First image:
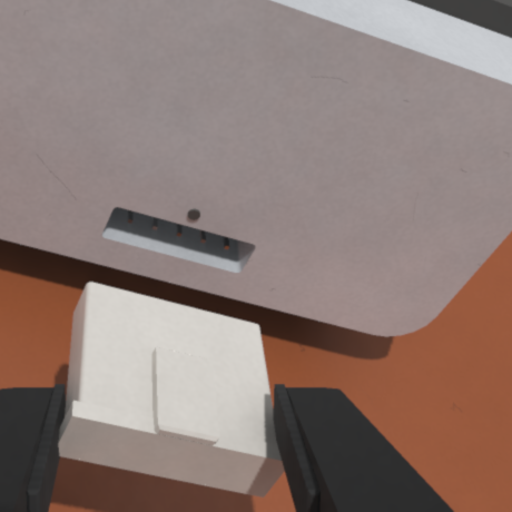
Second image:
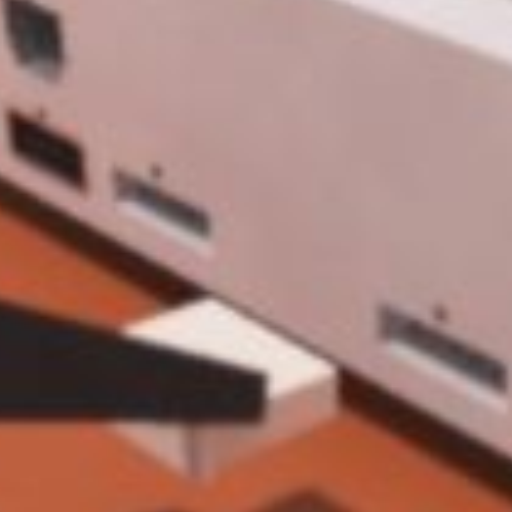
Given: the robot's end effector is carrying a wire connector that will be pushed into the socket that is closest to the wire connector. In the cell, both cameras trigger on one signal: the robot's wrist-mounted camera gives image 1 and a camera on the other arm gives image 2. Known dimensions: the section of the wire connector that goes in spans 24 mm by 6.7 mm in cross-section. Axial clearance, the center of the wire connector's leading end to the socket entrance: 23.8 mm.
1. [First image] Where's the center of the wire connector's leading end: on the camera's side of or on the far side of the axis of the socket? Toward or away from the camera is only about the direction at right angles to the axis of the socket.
Camera's side

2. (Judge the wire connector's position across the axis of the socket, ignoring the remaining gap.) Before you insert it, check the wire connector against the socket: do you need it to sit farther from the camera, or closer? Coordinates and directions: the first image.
Farther

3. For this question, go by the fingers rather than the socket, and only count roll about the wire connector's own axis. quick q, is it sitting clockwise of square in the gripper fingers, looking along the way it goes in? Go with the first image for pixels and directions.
yes

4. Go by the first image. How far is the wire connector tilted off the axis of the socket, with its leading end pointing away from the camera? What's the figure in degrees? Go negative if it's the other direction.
2

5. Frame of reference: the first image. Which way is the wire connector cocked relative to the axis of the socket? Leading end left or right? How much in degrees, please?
Left, 1°

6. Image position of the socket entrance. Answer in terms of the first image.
(179, 241)

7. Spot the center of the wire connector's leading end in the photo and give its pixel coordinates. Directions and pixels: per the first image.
(167, 319)

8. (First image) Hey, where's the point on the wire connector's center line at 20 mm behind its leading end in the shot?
(172, 451)

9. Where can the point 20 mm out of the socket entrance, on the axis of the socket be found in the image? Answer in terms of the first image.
(182, 338)

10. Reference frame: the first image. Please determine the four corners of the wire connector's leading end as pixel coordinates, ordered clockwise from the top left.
(87, 279), (260, 323), (240, 355), (72, 314)

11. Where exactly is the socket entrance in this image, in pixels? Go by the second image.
(440, 355)

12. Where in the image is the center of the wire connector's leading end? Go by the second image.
(272, 356)

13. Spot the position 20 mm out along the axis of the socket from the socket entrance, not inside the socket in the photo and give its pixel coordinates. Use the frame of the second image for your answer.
(325, 411)

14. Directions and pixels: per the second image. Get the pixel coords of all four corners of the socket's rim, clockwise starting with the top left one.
(378, 300), (507, 366), (506, 413), (378, 345)

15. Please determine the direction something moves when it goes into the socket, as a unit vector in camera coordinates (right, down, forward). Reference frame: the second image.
[0.68, -0.34, 0.65]

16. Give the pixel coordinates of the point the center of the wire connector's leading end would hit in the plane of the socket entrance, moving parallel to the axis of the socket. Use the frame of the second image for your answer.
(414, 293)

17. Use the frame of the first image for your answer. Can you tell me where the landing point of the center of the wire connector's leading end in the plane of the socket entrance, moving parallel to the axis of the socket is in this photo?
(165, 201)
